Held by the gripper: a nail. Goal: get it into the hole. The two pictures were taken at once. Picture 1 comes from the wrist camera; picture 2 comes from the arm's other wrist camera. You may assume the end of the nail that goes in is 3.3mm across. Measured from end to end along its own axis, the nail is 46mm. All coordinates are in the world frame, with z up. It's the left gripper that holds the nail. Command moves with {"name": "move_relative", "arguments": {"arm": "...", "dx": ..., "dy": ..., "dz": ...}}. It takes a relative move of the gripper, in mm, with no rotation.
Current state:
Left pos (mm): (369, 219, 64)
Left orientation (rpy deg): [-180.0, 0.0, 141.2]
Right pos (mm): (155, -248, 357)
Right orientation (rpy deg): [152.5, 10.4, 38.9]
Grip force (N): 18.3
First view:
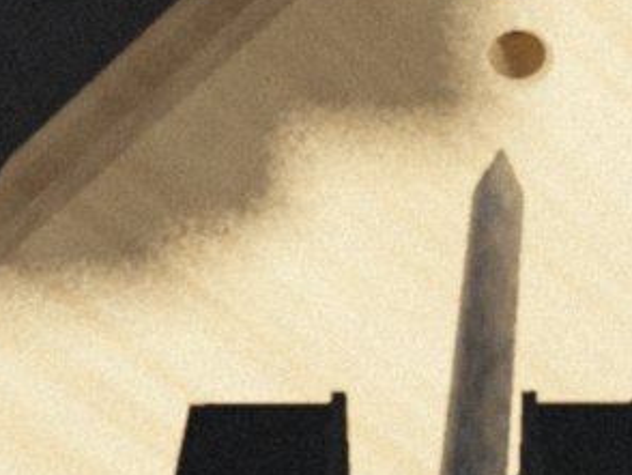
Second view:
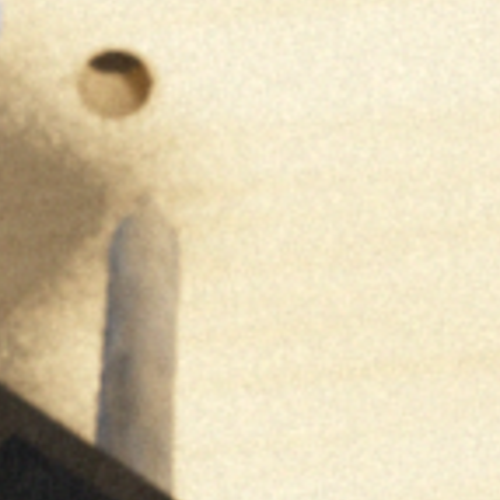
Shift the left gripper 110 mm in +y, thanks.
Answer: {"name": "move_relative", "arguments": {"arm": "left", "dx": 0, "dy": 110, "dz": 0}}

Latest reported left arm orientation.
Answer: [-180.0, 0.0, 141.2]
